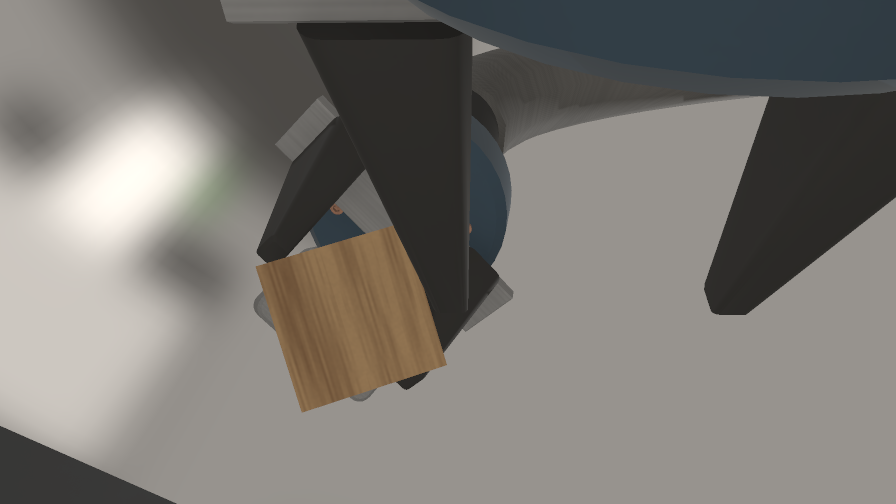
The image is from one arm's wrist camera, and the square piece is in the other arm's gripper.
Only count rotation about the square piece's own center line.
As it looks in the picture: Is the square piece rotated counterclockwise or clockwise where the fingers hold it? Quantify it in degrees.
29° clockwise

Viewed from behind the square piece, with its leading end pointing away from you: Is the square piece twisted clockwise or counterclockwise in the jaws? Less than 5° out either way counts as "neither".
counterclockwise

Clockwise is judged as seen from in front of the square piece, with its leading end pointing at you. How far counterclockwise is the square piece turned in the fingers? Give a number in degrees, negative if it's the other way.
-29
